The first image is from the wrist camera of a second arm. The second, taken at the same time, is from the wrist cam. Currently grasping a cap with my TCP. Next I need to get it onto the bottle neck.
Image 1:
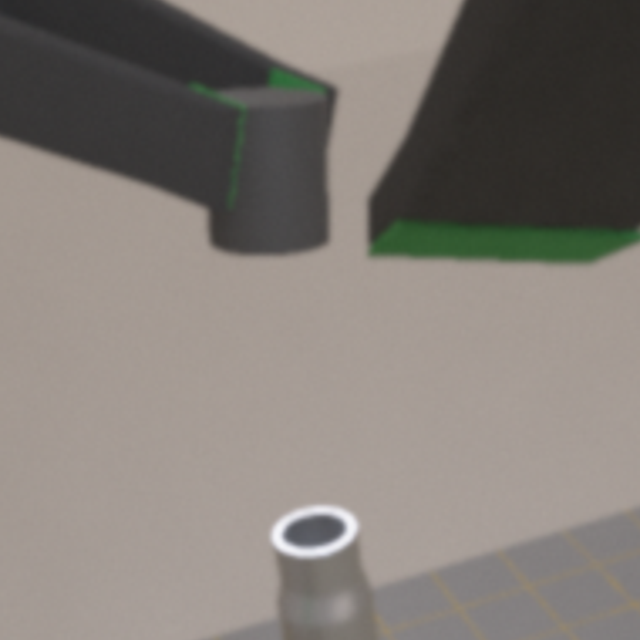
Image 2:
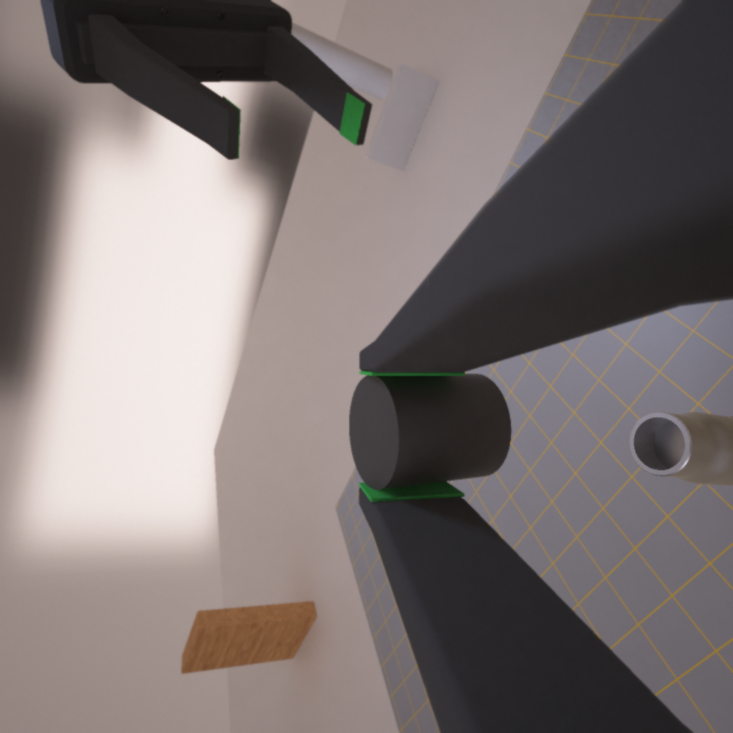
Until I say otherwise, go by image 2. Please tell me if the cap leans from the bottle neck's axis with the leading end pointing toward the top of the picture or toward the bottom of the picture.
up
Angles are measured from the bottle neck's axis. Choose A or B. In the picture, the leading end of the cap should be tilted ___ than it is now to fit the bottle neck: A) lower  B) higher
A
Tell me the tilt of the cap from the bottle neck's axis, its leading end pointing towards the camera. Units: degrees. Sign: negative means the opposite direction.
1
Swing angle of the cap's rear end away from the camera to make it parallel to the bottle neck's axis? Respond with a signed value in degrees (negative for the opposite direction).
-1
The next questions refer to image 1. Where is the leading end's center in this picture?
[270, 241]
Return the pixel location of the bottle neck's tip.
[314, 530]
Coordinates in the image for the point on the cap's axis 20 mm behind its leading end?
[265, 152]
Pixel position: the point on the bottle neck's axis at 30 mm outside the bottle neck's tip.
[299, 429]
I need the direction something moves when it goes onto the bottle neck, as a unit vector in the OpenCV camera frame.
[0.09, 0.86, 0.51]
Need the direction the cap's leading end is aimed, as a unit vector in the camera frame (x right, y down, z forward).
[0.01, 0.91, 0.41]
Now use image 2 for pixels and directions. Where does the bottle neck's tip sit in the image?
[658, 443]
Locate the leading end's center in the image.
[477, 424]
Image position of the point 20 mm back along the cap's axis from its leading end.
[413, 428]
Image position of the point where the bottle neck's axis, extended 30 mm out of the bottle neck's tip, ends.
[599, 437]
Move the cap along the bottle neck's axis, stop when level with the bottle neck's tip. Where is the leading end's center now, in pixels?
[658, 443]
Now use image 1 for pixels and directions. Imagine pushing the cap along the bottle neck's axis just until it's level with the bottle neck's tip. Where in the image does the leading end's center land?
[314, 530]
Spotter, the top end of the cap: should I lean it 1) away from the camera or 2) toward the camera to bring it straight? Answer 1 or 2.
2
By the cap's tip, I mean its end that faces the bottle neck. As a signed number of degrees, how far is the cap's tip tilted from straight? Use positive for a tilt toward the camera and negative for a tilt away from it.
+6°
